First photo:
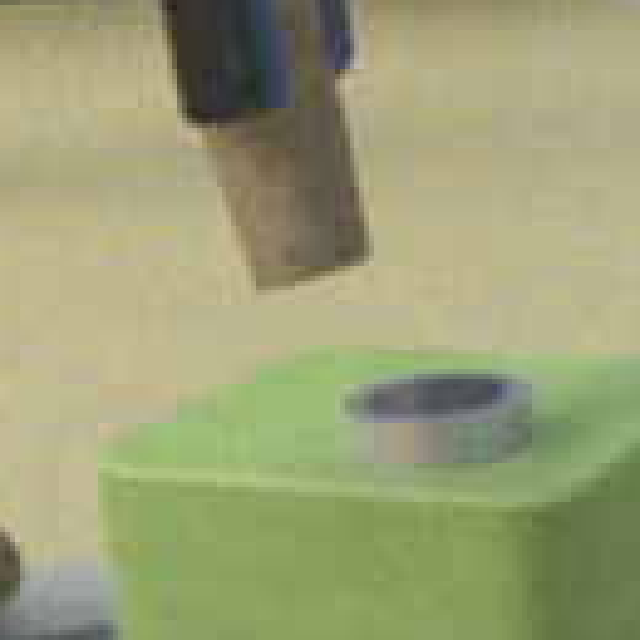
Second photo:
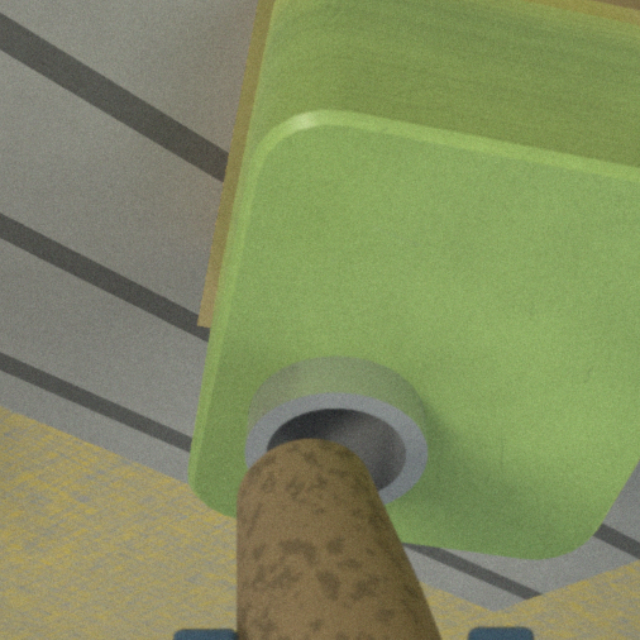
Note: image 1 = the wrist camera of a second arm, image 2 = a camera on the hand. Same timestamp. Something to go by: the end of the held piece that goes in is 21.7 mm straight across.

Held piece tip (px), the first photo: (314, 275)
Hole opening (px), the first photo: (435, 396)
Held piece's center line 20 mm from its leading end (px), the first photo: (279, 147)
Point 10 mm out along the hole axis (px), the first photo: (431, 333)
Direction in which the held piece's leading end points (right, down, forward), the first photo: [0.28, 0.95, 0.13]
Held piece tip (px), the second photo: (305, 497)
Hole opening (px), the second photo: (336, 456)
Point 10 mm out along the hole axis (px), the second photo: (335, 508)
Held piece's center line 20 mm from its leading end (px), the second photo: (329, 606)
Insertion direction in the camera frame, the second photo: [0.00, -0.57, 0.82]
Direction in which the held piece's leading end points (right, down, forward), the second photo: [-0.18, -0.34, 0.92]
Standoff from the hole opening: 2.1 cm
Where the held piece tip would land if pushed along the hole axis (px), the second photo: (309, 383)
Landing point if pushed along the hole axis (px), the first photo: (326, 404)

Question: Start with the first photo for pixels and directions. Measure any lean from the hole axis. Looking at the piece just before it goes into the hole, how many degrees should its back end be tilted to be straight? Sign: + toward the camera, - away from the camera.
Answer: +15°

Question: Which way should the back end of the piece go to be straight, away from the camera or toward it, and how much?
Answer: Toward the camera, 15 degrees.

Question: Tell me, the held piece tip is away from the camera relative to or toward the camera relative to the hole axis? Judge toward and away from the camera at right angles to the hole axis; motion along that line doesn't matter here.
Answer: Away

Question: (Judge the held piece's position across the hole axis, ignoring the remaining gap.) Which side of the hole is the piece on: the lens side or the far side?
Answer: the far side

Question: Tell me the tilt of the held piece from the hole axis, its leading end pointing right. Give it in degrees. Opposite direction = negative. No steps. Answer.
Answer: 11

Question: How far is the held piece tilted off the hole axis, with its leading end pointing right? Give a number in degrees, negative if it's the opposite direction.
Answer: 11

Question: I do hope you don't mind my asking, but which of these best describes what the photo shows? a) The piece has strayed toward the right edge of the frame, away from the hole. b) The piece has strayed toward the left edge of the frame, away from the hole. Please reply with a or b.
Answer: b

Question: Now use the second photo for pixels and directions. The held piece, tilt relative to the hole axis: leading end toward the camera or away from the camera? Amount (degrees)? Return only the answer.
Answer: Away, 15 deg

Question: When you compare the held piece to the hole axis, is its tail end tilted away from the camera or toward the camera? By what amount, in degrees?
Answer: Toward, 15 deg
